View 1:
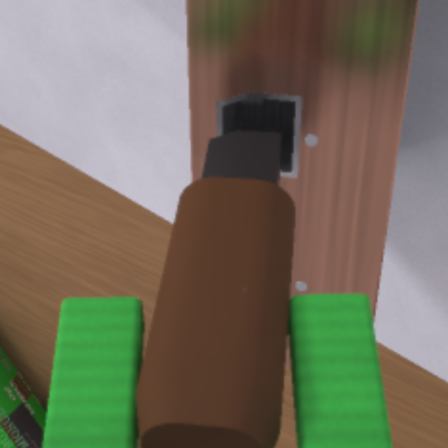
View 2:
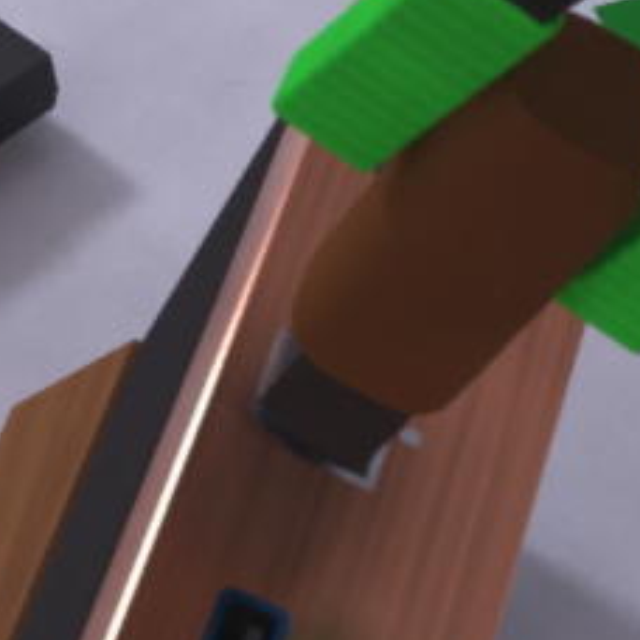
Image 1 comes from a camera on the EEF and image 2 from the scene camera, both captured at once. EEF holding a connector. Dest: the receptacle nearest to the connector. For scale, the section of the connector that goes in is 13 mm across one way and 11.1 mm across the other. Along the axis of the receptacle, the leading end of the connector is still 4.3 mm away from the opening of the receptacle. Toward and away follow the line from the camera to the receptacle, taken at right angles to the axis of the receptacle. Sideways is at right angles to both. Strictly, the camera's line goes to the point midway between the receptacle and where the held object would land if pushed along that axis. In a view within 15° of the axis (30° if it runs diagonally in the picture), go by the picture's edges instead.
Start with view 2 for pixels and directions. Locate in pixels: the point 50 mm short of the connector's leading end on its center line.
(577, 110)
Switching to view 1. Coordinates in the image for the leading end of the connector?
(245, 163)
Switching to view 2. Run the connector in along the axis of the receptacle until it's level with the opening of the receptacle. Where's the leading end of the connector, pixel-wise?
(308, 415)
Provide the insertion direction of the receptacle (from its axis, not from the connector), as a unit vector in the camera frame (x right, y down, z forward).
[-0.45, 0.52, 0.73]
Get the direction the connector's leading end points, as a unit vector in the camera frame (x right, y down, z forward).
[-0.49, 0.45, 0.75]
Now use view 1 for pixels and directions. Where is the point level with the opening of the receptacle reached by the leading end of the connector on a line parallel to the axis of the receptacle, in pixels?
(249, 148)
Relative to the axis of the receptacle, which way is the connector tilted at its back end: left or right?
Right
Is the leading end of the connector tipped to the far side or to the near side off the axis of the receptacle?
Near side
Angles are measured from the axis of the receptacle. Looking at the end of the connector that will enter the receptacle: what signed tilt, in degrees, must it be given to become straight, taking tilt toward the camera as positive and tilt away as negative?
-3°
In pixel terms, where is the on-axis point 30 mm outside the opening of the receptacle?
(226, 258)
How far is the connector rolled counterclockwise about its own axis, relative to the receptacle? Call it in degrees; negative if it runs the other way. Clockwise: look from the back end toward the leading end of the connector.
0
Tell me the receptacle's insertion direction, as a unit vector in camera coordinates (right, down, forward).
[0.17, -0.60, 0.78]
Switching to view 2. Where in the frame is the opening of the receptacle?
(329, 400)
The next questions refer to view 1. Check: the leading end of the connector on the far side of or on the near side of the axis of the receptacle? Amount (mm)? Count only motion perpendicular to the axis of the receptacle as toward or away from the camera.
Far side, 2.9 mm
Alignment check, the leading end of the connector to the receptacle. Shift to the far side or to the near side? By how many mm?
Near side, 2.9 mm
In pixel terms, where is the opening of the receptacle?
(257, 134)
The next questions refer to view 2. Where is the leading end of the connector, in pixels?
(325, 391)
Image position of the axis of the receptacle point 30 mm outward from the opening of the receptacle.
(455, 221)
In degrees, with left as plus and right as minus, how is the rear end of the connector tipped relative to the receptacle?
-4°
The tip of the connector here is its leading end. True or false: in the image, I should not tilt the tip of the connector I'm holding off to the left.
True
